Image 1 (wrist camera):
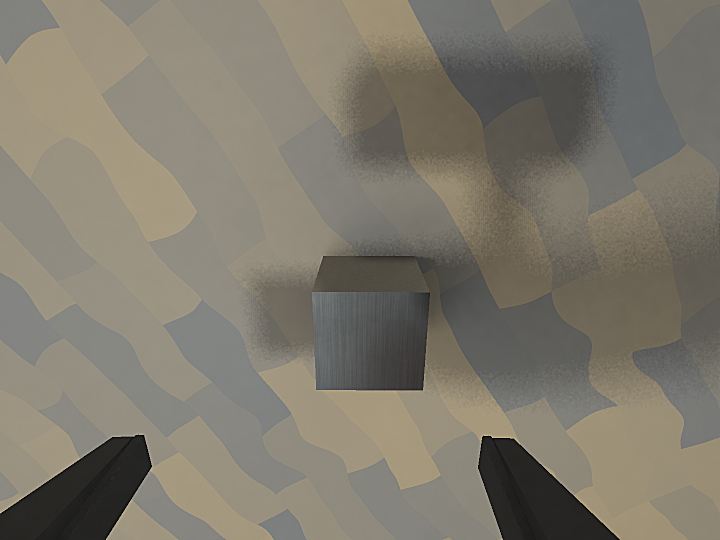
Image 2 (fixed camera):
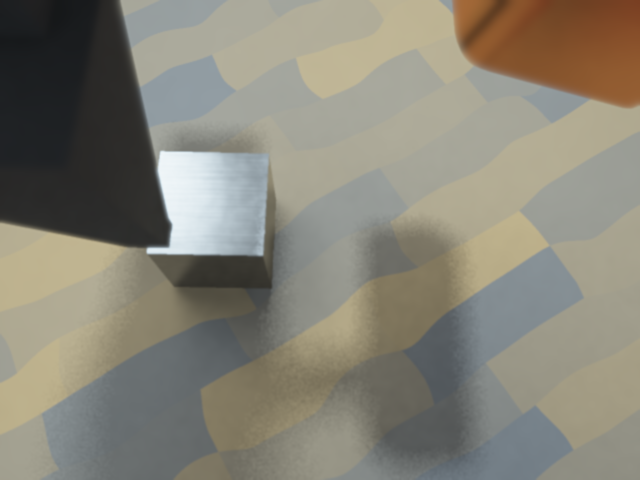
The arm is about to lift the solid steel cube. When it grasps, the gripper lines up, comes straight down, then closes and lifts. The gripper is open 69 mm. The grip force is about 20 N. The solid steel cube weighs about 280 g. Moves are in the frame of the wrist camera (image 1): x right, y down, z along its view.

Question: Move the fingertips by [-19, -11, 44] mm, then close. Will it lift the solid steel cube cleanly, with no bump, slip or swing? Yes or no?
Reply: No

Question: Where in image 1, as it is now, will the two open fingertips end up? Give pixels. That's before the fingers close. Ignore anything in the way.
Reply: [168, 352] and [379, 352]
